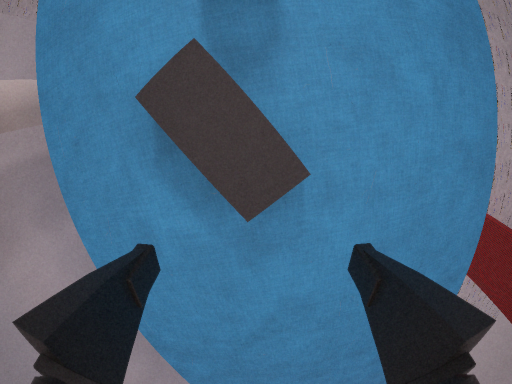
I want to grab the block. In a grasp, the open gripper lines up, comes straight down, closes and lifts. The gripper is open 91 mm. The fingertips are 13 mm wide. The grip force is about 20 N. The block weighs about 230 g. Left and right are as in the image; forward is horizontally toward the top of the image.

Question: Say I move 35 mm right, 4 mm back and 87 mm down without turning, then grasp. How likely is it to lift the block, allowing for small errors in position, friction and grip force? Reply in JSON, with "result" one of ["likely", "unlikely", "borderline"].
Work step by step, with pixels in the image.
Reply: Open fingertips: (240, 198) and (347, 198)
Their height above the table: 20 mm
Way in: a finger hits the block at (227, 197).
Answer: {"result": "unlikely"}

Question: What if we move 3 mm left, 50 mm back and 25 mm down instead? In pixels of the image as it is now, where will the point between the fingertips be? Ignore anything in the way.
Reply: (250, 297)

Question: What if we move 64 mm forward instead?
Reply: (253, 108)

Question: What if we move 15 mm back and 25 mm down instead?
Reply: (254, 256)

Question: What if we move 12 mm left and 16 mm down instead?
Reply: (230, 243)

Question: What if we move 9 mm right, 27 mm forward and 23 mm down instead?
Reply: (271, 188)

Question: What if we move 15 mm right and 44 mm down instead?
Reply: (277, 218)

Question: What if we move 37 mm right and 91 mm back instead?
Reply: (306, 354)

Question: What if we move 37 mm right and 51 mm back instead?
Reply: (316, 324)
